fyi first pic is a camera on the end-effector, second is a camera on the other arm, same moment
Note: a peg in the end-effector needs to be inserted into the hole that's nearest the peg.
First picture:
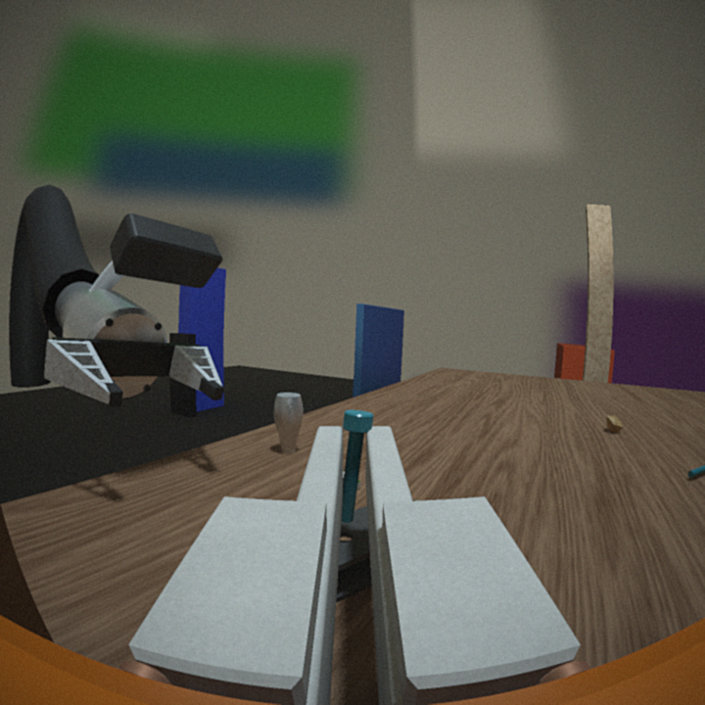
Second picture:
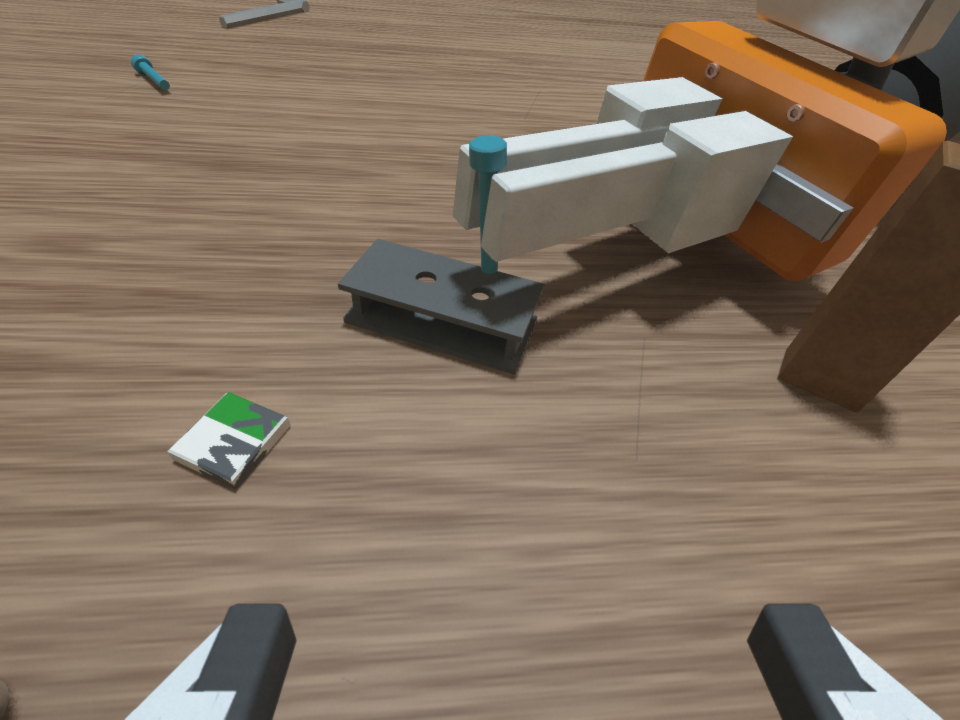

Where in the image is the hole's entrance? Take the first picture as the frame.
(344, 536)
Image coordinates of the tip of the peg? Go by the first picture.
(345, 519)
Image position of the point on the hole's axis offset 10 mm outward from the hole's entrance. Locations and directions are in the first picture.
(345, 512)
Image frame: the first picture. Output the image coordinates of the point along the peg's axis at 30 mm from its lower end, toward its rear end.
(356, 436)
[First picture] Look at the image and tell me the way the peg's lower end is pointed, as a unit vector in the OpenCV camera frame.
[-0.12, 0.99, 0.03]
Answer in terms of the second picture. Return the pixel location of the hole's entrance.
(480, 293)
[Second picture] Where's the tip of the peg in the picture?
(489, 268)
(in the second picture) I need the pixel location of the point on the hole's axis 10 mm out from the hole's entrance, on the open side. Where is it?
(483, 267)
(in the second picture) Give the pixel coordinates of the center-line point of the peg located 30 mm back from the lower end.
(488, 172)
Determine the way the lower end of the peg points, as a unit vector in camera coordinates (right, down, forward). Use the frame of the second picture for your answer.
[0.02, 0.70, 0.72]
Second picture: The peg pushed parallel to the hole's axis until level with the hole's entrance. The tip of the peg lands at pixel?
(487, 290)
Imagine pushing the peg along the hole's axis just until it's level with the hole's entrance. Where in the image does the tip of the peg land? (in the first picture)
(345, 539)
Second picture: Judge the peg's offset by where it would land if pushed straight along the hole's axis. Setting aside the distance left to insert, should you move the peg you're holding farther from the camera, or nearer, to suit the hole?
Nearer
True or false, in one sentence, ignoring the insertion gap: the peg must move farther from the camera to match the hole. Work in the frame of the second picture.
False, it must not move farther from the camera.
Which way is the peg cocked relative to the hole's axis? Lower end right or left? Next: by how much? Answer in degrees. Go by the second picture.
Right, 6 degrees
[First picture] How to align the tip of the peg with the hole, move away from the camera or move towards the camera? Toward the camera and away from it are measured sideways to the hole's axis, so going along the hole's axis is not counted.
Away
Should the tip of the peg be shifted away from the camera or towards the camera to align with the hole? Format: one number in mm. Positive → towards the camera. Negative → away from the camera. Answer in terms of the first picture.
-2.5
